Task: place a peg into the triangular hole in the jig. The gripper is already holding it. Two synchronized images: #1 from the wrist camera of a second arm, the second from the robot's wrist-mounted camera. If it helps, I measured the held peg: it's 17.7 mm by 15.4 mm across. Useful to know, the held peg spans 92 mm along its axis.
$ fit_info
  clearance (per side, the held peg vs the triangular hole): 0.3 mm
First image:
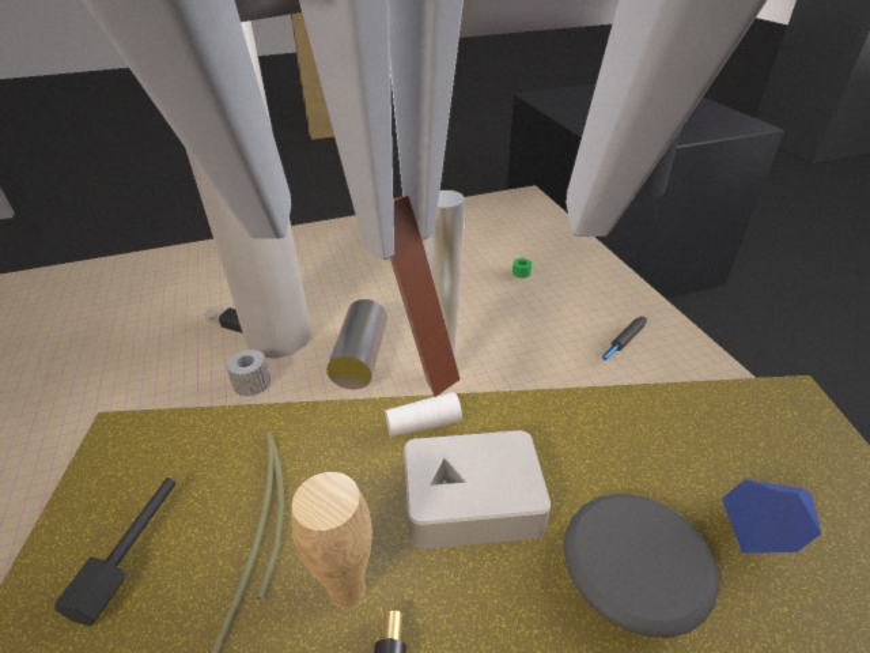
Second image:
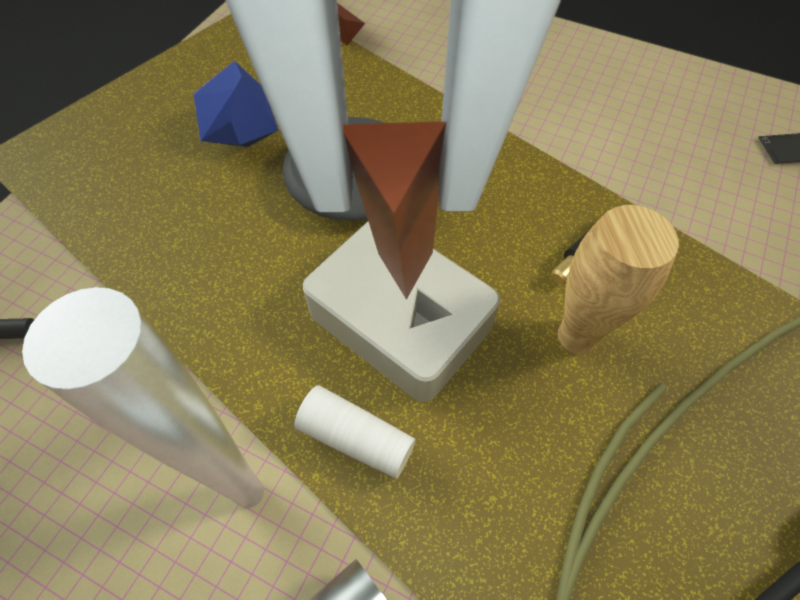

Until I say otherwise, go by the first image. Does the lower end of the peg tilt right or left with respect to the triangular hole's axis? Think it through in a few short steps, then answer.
Lower end at [440, 386]
50 mm back along its center line: [413, 291]
If it were straight, that would be at [439, 303]
The difference has a component of 27.5 px left
At about 2.26 px/mm, that's 27.5 / 2.26 = 12.2 mm
Its upper end leans asin(12.2 / 50) = 14° that way, so its lower end points right
So: Right
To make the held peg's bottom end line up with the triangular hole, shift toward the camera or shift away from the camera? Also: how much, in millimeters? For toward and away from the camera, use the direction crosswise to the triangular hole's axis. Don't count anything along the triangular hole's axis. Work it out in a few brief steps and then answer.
The first image: lower end at [440, 386], triangular hole at [446, 474]
The second image: lower end at [405, 269], triangular hole at [427, 309]
Let g be the gap along the axis, d the offset away from the first image's camera, and s the offset to the right in the first image
s ≈ -2.5 mm
In the first image it looks 41.2 mm out along the axis: 0.59 g + 0.81 d + 0.01 s = 41.2
In the second image it looks 12.6 mm out along the axis: 0.5 g - 0.67 d + 0.56 s = 12.6
Solving: g = 48.7 mm, d = 15.4 mm
So: Toward, 15.4 mm
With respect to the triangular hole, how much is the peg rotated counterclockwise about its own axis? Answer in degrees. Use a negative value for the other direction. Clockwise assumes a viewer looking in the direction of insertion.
+40
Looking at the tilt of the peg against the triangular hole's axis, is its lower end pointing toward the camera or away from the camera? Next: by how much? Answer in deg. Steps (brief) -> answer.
If it were straight, the peg would be seen about 45° from end-on
It's seen about 63° from end-on
Its upper end leans 63 - 45 = 18° away from the camera, so its lower end points toward the camera
So: Toward, 18°
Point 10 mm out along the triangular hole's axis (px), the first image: [446, 462]
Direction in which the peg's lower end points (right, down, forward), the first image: [0.25, 0.90, 0.35]
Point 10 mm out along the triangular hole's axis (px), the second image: [428, 297]
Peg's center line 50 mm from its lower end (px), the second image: [400, 225]
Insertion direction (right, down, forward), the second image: [0.00, 0.51, 0.86]
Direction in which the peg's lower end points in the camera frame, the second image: [0.03, 0.15, 0.99]
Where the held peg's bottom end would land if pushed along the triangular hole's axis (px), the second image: [404, 337]
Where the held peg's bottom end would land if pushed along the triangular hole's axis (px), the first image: [441, 450]
